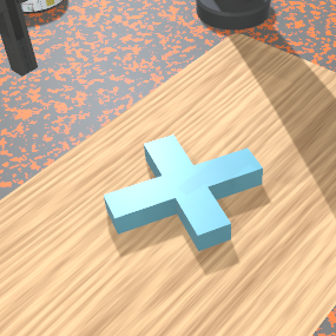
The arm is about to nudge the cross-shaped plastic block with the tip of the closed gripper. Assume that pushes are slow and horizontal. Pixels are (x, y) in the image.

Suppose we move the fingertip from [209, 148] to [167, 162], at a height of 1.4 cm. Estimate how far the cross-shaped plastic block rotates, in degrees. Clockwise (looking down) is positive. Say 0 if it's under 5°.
-18
